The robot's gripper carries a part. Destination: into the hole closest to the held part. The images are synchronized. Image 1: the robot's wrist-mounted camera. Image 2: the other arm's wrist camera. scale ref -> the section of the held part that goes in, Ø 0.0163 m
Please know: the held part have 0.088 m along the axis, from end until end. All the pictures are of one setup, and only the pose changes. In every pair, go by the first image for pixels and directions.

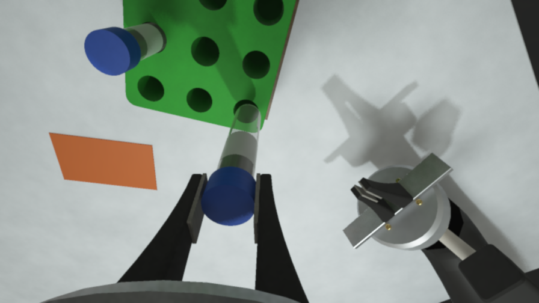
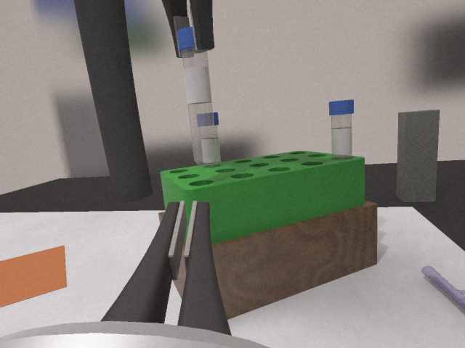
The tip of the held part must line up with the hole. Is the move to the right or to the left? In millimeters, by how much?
2 mm left
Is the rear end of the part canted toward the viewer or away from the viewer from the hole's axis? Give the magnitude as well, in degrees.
0 deg
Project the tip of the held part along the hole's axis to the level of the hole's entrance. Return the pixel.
(250, 106)
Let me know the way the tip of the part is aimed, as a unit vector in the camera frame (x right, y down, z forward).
[0.02, -0.51, 0.86]

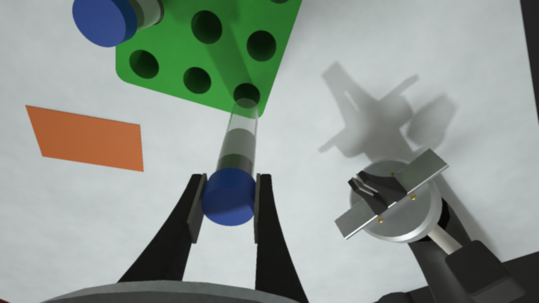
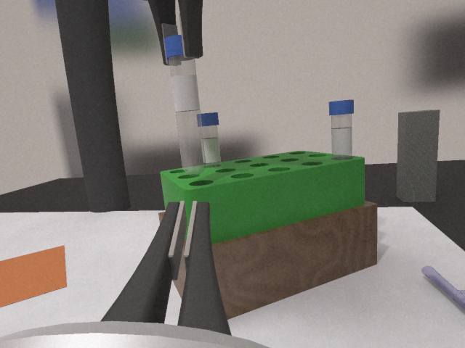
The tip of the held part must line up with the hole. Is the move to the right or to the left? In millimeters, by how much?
1 mm left
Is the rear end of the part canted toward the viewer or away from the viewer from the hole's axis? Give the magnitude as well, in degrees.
0 deg
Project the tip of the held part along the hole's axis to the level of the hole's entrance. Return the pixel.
(247, 102)
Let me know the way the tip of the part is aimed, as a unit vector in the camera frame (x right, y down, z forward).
[0.00, -0.56, 0.83]

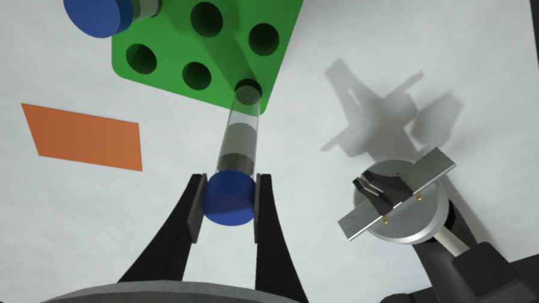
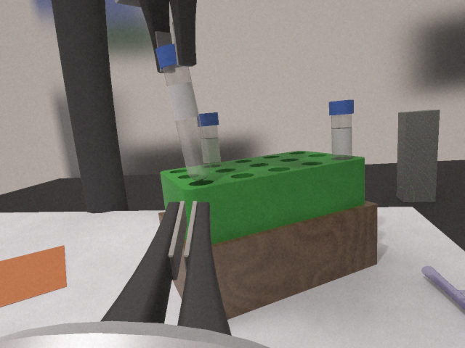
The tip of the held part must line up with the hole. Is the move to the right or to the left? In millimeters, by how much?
0 mm
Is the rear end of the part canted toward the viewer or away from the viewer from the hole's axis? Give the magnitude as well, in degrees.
7 deg away
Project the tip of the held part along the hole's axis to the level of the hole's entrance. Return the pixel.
(248, 91)
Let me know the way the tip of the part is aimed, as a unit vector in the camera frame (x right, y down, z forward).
[0.02, -0.65, 0.76]

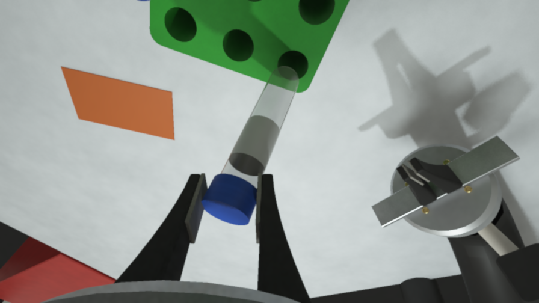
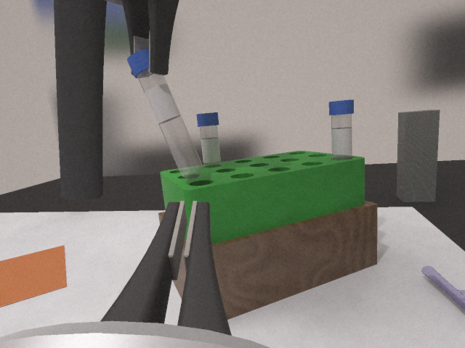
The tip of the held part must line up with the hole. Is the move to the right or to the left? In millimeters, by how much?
2 mm right
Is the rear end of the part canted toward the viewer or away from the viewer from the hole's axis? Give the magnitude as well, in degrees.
13 deg away
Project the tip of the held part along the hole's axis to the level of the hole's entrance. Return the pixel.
(288, 70)
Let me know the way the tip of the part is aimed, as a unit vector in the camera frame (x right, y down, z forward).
[0.31, -0.76, 0.57]
